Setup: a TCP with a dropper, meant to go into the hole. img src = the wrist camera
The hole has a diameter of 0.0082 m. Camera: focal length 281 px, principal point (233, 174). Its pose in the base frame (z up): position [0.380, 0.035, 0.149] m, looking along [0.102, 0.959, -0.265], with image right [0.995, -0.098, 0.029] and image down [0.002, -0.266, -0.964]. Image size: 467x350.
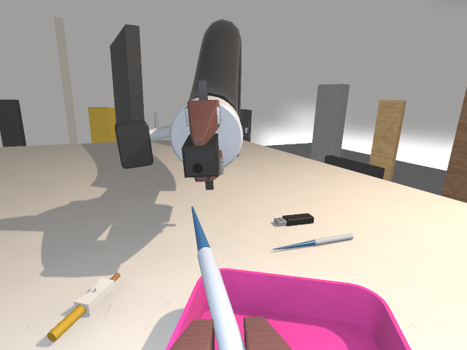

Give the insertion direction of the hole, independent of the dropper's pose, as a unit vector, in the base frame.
[0.07, 0.99, 0.09]
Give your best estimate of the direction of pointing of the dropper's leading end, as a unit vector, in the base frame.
[-0.15, 0.99, 0.02]
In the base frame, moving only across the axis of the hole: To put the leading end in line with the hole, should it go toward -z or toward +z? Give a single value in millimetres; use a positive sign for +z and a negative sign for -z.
+1
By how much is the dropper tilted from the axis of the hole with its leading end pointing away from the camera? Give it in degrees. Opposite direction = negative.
+7
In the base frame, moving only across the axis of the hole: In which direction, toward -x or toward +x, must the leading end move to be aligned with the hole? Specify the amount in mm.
3 mm -x
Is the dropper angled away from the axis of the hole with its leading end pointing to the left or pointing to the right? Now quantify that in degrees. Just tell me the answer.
11° left
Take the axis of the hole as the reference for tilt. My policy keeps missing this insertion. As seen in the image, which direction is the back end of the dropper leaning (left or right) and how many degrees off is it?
Right, 11 degrees
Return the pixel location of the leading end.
(192, 207)
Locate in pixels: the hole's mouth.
(197, 168)
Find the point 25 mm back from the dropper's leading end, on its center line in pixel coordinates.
(197, 227)
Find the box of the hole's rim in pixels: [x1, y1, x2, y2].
[192, 163, 202, 173]
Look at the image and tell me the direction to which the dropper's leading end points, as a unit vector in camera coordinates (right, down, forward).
[-0.24, -0.28, 0.93]
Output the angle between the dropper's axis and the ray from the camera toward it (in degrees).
24
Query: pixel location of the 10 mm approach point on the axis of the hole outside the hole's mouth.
(196, 172)
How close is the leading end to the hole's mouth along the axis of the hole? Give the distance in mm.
64 mm
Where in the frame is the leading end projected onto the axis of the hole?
(187, 205)
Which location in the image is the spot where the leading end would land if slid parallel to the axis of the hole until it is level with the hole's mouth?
(201, 169)
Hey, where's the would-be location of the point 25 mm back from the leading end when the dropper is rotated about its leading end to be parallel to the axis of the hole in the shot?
(186, 230)
